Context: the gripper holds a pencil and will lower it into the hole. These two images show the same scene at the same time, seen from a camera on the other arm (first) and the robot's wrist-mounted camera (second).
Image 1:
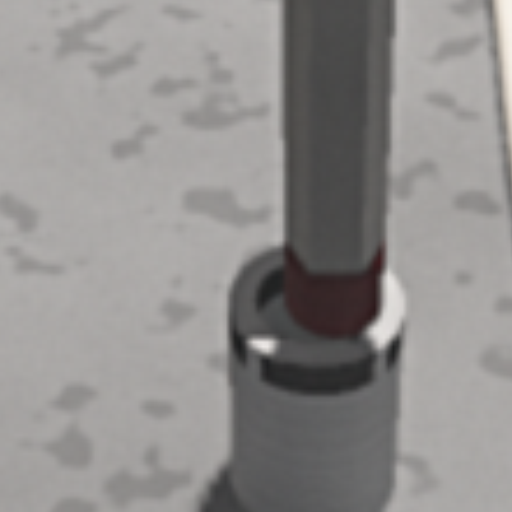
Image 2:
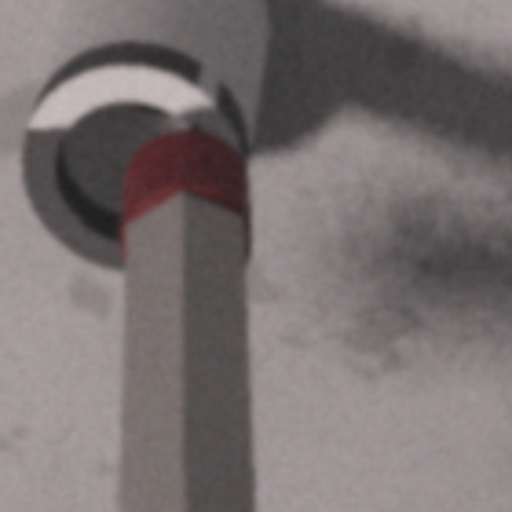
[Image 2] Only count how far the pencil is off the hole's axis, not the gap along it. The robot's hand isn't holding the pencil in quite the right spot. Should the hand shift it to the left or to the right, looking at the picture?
It should shift it to the left.
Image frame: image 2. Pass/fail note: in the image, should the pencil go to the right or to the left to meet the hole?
To the left
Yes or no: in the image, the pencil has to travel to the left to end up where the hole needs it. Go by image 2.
Yes
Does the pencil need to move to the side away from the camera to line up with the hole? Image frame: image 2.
Yes
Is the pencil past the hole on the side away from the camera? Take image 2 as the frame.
No
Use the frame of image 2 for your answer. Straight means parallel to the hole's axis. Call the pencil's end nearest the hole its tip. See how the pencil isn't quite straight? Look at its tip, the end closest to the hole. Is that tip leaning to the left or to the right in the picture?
Left
